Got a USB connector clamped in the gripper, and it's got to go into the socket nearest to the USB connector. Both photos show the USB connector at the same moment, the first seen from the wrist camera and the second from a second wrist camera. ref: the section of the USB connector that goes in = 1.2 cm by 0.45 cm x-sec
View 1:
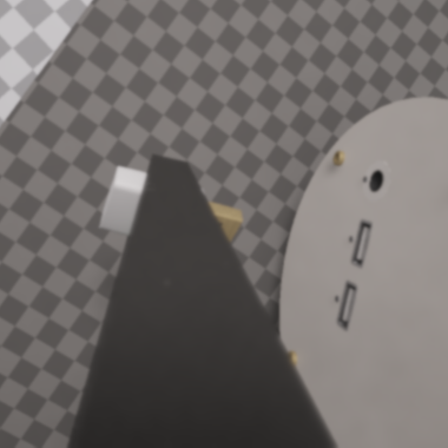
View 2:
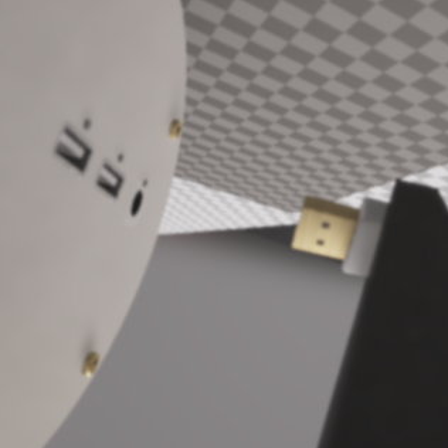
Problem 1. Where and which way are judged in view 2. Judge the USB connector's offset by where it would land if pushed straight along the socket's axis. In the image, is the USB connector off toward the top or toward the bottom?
Top
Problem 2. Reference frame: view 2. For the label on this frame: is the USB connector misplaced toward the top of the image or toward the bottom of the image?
Top
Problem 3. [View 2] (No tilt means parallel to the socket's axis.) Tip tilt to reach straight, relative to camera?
3° away from the camera.
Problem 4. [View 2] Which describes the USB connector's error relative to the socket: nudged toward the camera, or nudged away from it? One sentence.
It's nudged toward the camera.
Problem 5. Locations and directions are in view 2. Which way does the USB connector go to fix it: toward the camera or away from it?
Away from the camera, 3.5 mm.
